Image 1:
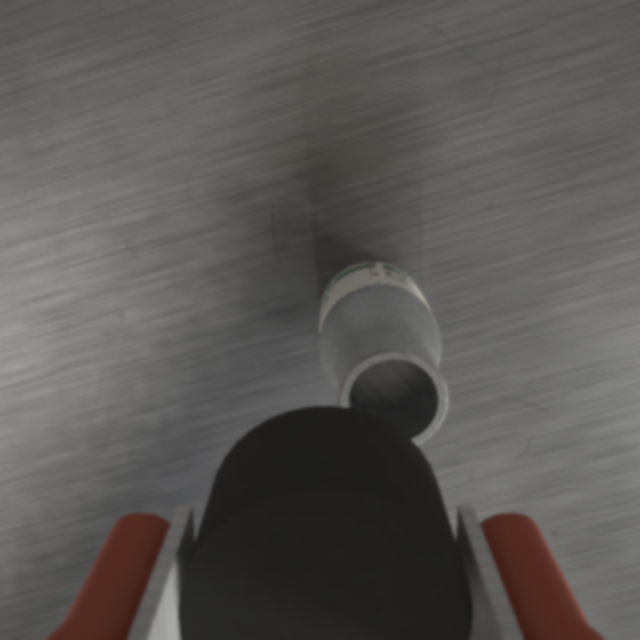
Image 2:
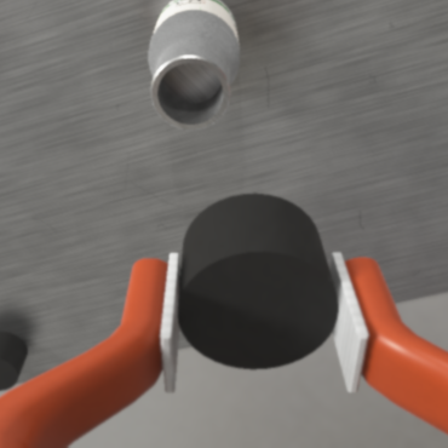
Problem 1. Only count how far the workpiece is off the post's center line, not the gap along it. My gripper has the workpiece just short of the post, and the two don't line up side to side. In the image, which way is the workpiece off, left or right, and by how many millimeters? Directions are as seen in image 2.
Right, 16.1 mm
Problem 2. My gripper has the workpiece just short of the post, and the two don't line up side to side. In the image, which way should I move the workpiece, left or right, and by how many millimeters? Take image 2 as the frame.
Left, 16.1 mm
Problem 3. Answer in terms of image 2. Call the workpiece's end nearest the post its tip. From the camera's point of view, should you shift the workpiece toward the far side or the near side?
The near side
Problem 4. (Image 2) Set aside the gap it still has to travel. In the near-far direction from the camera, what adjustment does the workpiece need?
Move it nearer the camera.
